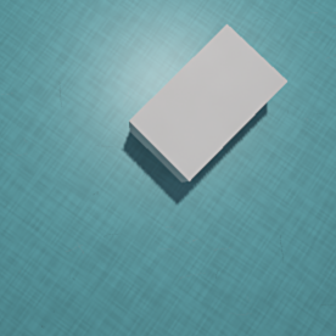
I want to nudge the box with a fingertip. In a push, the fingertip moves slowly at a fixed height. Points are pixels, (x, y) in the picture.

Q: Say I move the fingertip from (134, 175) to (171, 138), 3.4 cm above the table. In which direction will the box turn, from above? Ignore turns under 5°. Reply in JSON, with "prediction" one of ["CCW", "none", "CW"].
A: {"prediction": "none"}
